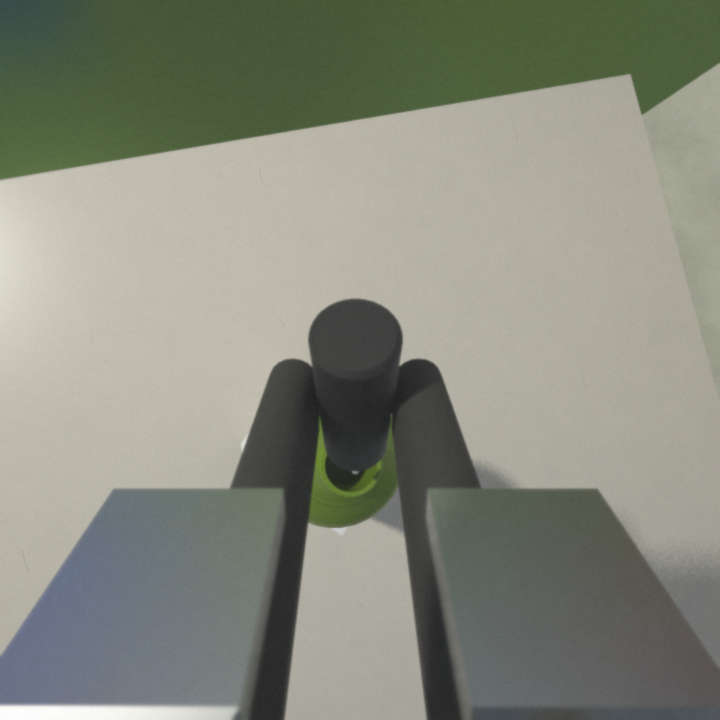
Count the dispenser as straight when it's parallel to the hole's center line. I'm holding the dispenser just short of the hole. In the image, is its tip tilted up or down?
Down

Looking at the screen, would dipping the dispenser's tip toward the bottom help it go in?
No

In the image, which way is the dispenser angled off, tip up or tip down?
Tip down

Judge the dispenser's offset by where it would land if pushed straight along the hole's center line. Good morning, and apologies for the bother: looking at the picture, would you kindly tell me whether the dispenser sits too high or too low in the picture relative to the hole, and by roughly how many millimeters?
Too low, by 0.9 mm

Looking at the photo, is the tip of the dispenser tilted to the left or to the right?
To the right.

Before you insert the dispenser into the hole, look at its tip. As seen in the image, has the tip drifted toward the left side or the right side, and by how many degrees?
The right side, 6 degrees
